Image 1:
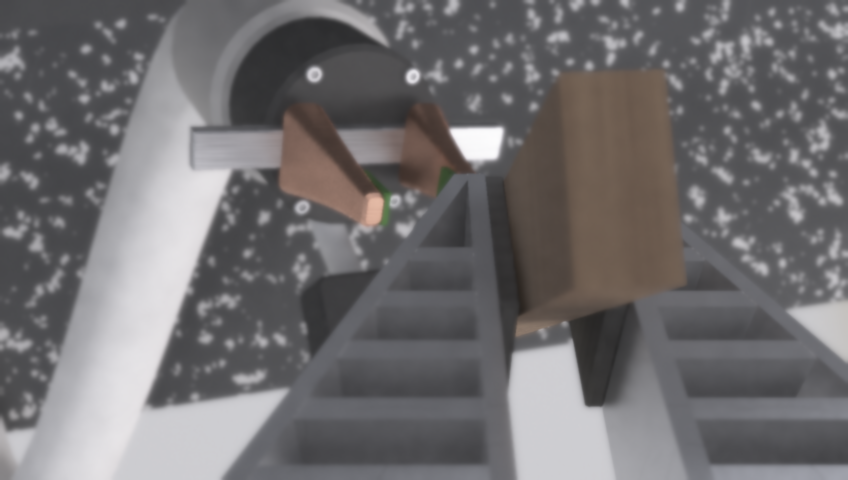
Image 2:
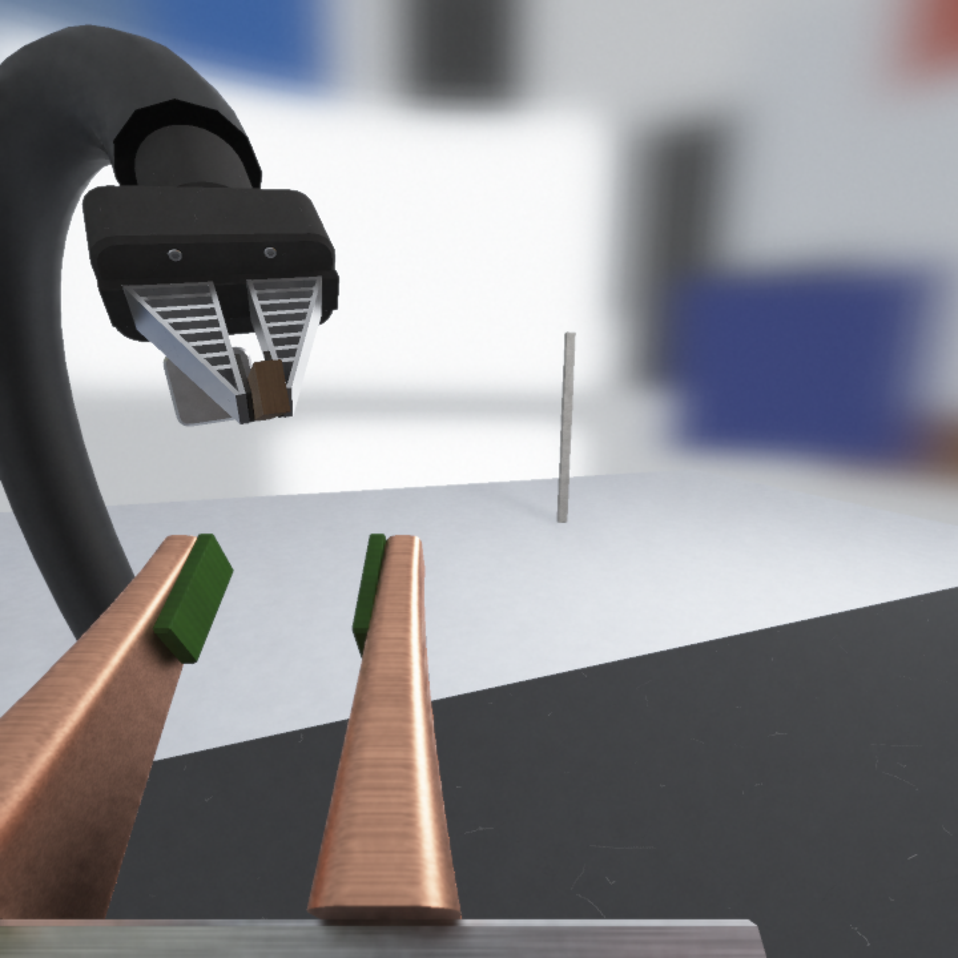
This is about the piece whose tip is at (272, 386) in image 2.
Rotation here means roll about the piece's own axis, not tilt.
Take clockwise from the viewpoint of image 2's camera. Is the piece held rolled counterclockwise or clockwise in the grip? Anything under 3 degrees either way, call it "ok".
ok
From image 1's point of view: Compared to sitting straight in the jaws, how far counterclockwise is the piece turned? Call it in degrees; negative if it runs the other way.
2
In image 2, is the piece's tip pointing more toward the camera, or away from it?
Toward
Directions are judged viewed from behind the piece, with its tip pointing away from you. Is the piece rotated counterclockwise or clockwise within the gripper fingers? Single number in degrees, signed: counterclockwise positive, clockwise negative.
2
